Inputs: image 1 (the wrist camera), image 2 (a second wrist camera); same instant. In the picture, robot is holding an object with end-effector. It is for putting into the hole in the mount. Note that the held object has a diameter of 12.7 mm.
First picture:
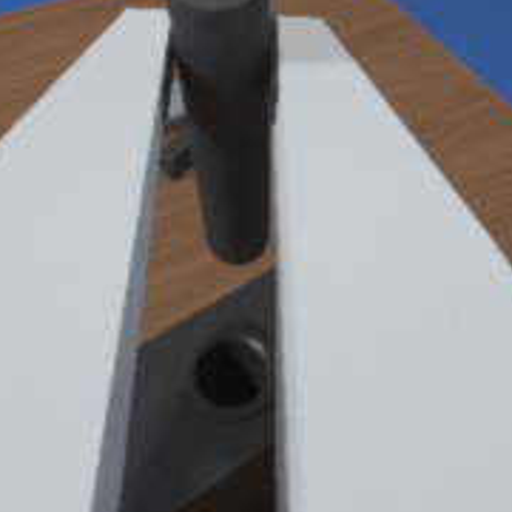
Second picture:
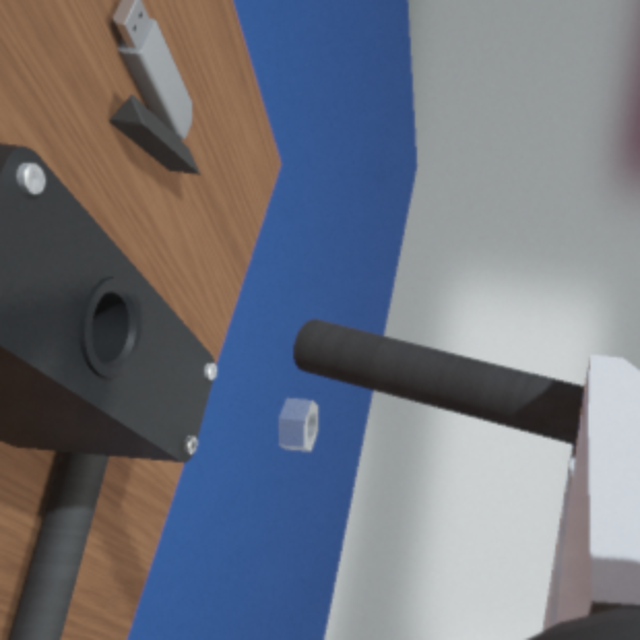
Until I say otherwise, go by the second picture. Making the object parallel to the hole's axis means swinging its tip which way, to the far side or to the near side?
Near side

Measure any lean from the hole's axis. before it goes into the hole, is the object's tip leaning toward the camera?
no
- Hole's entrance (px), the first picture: [231, 369]
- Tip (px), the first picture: [237, 232]
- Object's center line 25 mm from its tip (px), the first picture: [233, 183]
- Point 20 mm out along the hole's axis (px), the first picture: [235, 311]
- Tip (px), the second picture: [311, 345]
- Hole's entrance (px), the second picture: [115, 327]
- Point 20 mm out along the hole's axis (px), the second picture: [207, 338]
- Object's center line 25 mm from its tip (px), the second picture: [405, 370]
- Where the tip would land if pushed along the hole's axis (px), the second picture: [116, 323]
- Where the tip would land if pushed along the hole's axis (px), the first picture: [227, 366]
